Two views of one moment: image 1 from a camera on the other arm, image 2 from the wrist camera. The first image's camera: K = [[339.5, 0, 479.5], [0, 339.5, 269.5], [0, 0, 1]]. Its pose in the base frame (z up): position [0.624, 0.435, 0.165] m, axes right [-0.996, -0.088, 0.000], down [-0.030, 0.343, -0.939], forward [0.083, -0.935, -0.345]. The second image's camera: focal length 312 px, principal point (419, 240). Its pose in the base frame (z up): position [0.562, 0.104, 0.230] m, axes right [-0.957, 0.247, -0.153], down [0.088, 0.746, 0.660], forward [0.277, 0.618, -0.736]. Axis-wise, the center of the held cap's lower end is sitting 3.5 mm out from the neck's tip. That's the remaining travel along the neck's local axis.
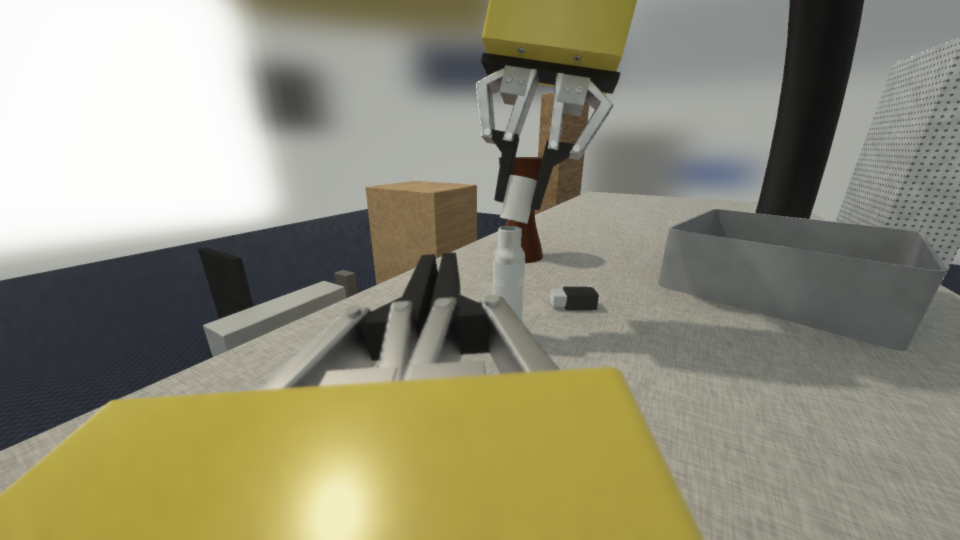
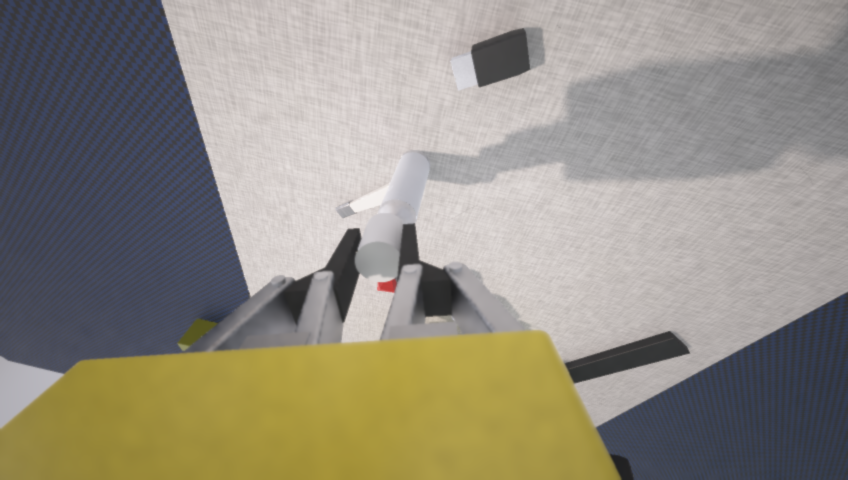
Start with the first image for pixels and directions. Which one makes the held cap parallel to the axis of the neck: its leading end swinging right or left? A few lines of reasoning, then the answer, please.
Leading end at (513, 220)
20 mm back along its center line: (520, 192)
If it were straight, that would be at (514, 192)
The difference has a component of 5.7 px right
At about 1.43 px/mm, that's 5.7 / 1.43 = 4.0 mm
Its tail end leans asin(4.0 / 20) = 12° that way, so its leading end points left
So: right

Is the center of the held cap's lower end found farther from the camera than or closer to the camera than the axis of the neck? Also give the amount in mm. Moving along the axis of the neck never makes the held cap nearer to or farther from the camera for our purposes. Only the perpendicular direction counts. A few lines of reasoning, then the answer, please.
The first image: leading end at (513, 220), neck at (510, 228)
The second image: leading end at (385, 230), neck at (388, 241)
Let g be the gap along the axis, d the offset away from the first image's camera, and s the offset to the right in the first image
s ≈ 2.3 mm
In the first image it looks 5.6 mm out along the axis: 0.97 g + 0.23 d = 5.6
In the second image it looks -4.4 mm out along the axis: 0.7 g - 0.61 d - 0.37 s = -4.4
Solving: g = 3.5 mm, d = 9.8 mm
So: farther, 9.8 mm

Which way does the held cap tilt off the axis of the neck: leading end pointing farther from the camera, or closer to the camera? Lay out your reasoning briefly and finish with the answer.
If it were straight, the held cap would be seen about 78° from end-on
It's seen about 90° from end-on
Its tail end leans 90 - 78 = 12° farther from the camera, so its leading end points closer to the camera
So: closer

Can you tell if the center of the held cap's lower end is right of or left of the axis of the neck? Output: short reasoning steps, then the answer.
Leading end at (513, 220), neck at (510, 228)
Gap along the axis ≈ 3.5 mm
Pushed straight on, it lands at (513, 225)
Its miss has a component of 3.3 px right
Scale that way ≈ 1.42 px/mm
Offset = 3.3 / 1.42 = 2.3 mm
So: right
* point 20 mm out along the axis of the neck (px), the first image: (511, 199)
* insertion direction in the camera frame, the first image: [0.00, 0.94, 0.34]
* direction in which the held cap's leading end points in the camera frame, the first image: [-0.22, 0.96, 0.17]
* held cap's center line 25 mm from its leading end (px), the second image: (380, 256)
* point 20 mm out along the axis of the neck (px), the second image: (379, 268)
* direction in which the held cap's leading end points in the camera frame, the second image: [0.00, -0.47, 0.88]
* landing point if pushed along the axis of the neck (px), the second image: (387, 226)

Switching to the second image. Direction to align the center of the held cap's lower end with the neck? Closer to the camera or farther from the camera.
farther

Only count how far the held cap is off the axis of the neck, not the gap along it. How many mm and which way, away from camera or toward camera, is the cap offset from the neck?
9.5 mm toward the camera.
